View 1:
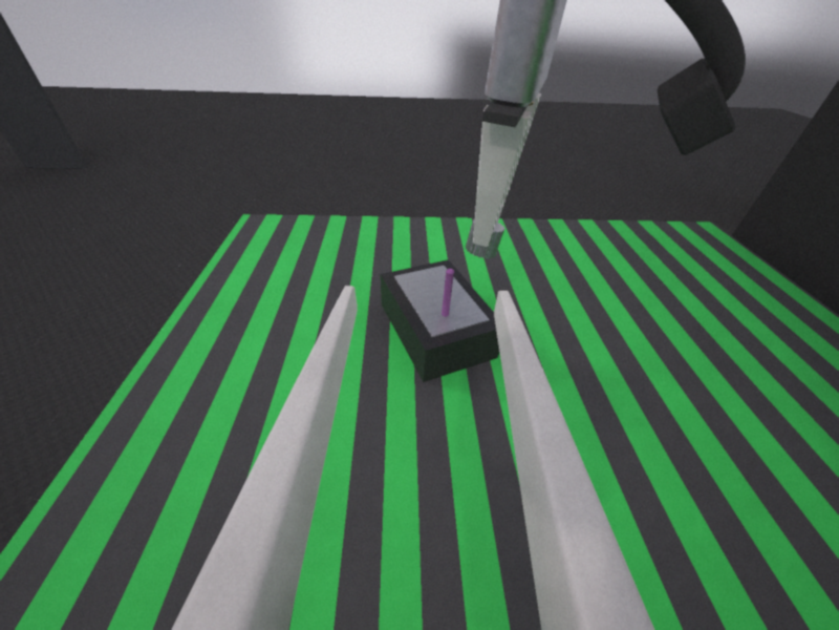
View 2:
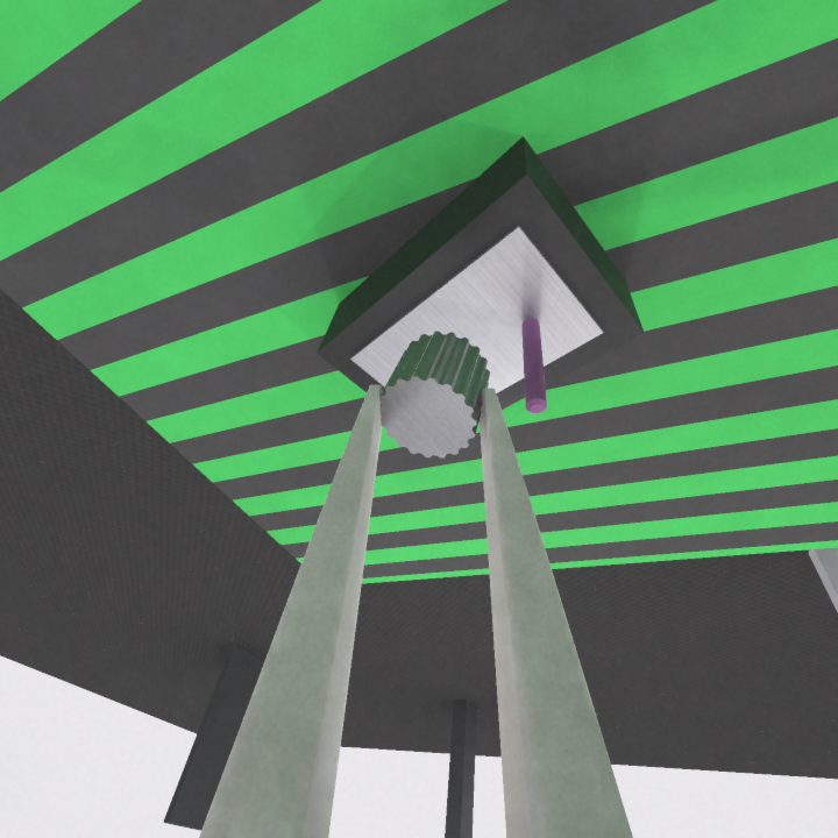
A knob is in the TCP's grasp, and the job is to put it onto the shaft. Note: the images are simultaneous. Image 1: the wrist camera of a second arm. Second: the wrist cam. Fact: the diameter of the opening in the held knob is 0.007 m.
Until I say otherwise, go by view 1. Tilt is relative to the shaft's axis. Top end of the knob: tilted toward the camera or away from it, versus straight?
Away
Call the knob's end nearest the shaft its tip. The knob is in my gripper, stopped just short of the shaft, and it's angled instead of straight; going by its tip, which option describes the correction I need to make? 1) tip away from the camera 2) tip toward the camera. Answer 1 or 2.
1
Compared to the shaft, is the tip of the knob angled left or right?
Left.
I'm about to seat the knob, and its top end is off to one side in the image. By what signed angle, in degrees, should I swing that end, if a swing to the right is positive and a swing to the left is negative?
-8°
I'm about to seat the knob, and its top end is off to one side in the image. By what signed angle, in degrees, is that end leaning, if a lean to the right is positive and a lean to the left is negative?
8°
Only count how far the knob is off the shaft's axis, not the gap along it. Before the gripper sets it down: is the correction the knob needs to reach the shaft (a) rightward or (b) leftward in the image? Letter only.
b
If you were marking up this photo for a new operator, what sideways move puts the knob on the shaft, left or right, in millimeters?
Left, 21.8 mm
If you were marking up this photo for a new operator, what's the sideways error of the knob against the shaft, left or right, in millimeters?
Right, 21.8 mm
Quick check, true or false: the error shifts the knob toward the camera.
False
